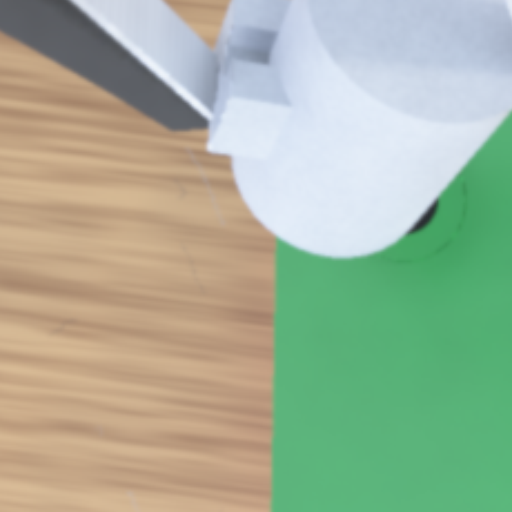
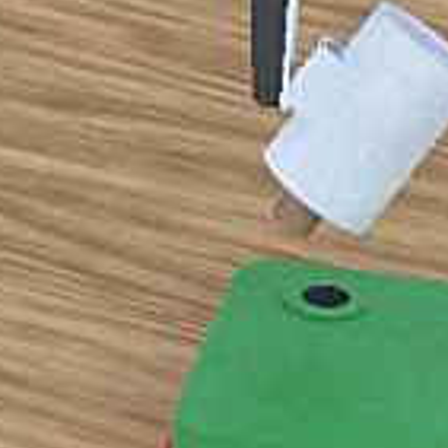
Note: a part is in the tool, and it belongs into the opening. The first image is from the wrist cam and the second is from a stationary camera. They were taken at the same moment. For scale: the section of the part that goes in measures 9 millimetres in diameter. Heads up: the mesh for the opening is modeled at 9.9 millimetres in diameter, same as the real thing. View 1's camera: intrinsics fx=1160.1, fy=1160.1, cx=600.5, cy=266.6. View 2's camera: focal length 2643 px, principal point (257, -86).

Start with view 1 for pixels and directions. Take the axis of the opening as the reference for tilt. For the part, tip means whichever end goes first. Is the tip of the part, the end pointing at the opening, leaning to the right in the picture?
No
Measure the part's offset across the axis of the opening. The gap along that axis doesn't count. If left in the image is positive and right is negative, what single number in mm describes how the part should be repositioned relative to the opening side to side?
-8.1 mm
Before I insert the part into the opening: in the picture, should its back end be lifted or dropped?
Dropped
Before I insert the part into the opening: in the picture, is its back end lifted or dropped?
Lifted
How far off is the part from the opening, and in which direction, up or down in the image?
1.8 mm down
